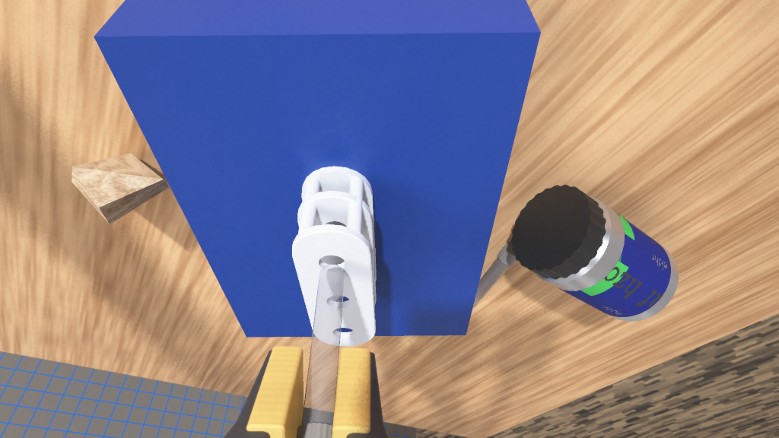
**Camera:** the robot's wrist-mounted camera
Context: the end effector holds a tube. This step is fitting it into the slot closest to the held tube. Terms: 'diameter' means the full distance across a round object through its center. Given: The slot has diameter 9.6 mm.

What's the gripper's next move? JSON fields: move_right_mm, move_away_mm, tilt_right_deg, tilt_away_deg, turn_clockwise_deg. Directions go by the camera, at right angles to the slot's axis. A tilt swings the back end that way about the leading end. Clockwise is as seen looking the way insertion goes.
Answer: {"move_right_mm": -0.4, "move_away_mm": 0.1, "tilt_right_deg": 0, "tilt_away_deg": 0, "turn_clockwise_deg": 0}
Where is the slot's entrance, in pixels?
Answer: (332, 263)
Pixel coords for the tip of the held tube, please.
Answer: (332, 266)
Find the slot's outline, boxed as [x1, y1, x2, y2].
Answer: [318, 255, 345, 271]
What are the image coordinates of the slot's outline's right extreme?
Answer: (345, 264)
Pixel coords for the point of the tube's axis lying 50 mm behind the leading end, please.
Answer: (318, 412)
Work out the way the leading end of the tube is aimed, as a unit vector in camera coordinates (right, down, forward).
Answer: [0.00, -0.75, 0.66]
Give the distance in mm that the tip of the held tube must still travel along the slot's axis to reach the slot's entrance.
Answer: 1.2 mm
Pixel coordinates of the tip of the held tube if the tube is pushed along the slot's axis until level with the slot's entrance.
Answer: (333, 263)
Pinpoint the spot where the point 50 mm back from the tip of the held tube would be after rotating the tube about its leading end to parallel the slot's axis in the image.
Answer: (319, 412)
